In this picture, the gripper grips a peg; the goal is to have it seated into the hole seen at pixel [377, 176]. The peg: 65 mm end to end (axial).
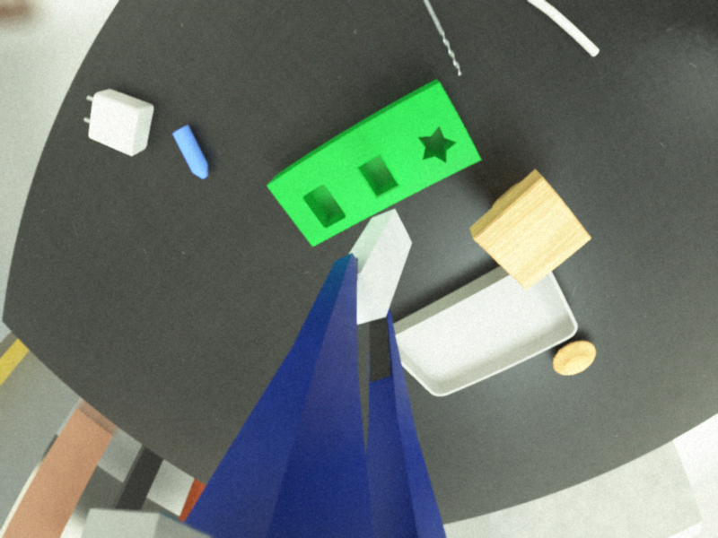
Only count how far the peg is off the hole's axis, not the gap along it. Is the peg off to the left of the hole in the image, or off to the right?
It's off to the right.
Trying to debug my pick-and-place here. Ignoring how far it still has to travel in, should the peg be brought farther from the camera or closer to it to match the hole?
Closer
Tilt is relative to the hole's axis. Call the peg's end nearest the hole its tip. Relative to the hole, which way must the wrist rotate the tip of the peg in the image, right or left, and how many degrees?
Left, 9.2 degrees
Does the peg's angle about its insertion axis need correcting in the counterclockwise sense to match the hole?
Yes.
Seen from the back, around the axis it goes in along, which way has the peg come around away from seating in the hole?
Clockwise
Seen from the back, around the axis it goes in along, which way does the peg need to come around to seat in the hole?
Counterclockwise
